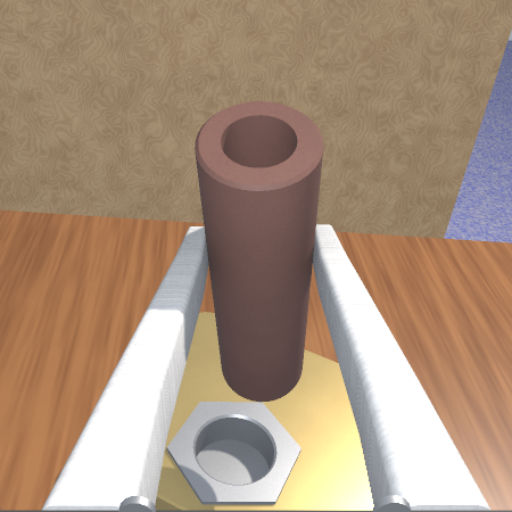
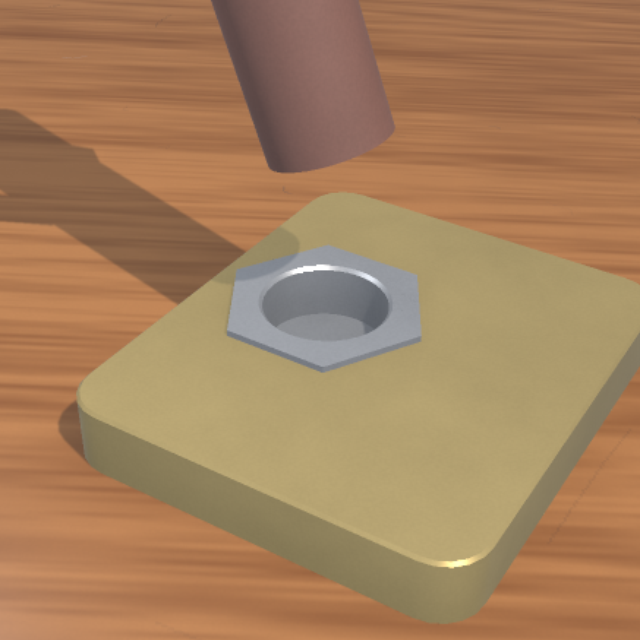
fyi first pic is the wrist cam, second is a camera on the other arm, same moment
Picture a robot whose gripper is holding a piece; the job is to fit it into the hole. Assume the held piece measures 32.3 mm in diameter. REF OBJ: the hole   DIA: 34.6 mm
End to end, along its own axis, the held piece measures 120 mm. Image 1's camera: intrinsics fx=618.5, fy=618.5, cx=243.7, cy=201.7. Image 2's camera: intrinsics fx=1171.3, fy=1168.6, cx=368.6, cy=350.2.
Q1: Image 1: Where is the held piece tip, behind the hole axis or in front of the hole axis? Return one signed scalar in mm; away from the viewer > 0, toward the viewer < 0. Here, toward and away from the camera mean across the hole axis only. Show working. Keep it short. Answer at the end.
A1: Image 1: lower end at (261, 362), hole at (235, 447)
Image 2: lower end at (331, 145), hole at (325, 301)
Let g be the gap along the axis, d the offset away from image 1's camera, and s the offset to the right in image 1
s ≈ 5.2 mm
In image 1 it looks 32.6 mm out along the axis: 0.63 g + 0.78 d - 0.01 s = 32.6
In image 2 it looks 38.0 mm out along the axis: 0.83 g - 0.13 d - 0.55 s = 38.0
Solving: g = 49.5 mm, d = 1.9 mm
Final answer: 1.9
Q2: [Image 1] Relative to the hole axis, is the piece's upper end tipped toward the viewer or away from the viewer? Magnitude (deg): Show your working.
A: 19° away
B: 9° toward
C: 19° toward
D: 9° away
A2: If it were straight, the piece would be seen about 46° from end-on
It's seen about 27° from end-on
Its upper end leans 46 - 27 = 19° toward the viewer, so its lower end points away from the viewer
Final answer: C
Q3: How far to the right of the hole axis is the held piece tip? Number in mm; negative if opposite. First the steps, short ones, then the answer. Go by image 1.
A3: Lower end at (261, 362), hole at (235, 447)
Gap along the axis ≈ 49.8 mm
Pushed straight in, it lands at (247, 446)
Its miss has a component of 12.1 px to the right
Scale that way ≈ 2.3 px/mm
Offset = 12.1 / 2.3 = 5.3 mm
Final answer: 5.3
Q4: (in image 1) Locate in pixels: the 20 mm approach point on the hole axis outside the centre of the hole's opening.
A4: (240, 415)
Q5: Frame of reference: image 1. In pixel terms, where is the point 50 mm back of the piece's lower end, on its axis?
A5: (261, 293)
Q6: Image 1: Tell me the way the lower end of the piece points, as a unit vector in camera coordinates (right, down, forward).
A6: [0.03, 0.66, 0.75]
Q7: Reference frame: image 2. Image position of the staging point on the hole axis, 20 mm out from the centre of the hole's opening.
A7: (327, 238)
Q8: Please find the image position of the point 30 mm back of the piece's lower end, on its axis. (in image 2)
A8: (293, 25)
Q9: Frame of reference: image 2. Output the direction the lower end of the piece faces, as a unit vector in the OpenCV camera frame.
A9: [0.28, 0.85, 0.44]
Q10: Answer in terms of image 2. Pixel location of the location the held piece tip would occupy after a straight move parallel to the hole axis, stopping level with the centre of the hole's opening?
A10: (327, 313)
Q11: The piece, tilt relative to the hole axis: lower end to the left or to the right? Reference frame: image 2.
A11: right
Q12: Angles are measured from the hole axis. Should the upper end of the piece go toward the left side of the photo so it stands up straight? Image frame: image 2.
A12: No
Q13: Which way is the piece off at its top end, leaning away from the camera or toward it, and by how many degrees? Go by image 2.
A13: Away from the camera, 10°
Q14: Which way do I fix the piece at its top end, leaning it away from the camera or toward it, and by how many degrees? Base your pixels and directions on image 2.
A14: Toward the camera, 10°
